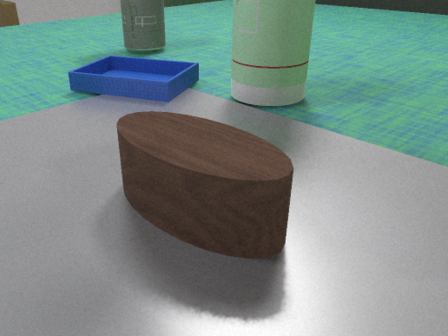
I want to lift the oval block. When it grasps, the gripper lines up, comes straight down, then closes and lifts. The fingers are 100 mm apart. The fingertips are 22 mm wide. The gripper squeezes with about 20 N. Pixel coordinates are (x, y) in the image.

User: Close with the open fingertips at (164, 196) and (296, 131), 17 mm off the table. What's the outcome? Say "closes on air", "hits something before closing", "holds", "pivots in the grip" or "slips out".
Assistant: hits something before closing
